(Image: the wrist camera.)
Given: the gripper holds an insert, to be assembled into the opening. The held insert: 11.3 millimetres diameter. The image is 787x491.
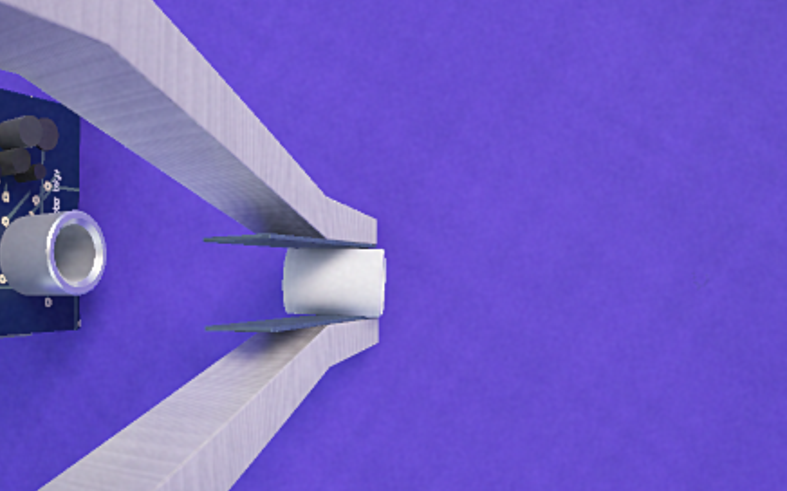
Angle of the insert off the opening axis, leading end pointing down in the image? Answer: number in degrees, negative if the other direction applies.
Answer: -4
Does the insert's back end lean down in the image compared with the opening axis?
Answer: yes
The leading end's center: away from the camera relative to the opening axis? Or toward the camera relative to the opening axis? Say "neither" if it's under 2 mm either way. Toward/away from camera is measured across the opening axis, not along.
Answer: away
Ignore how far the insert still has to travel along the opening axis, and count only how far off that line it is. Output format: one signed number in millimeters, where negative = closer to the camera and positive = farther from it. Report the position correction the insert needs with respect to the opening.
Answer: -7
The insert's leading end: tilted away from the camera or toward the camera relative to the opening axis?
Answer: toward
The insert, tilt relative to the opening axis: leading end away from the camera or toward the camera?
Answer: toward
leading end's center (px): (289, 280)
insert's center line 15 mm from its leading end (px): (378, 283)
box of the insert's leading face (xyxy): [282, 247, 295, 313]
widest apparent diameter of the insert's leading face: 66 px
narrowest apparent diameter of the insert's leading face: 13 px
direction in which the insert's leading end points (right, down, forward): [-0.98, -0.03, 0.18]
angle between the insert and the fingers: 108 deg
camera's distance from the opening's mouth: 14.1 cm
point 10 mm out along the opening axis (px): (115, 250)
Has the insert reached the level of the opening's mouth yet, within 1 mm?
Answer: no
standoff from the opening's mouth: 43 mm
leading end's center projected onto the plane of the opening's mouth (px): (105, 283)
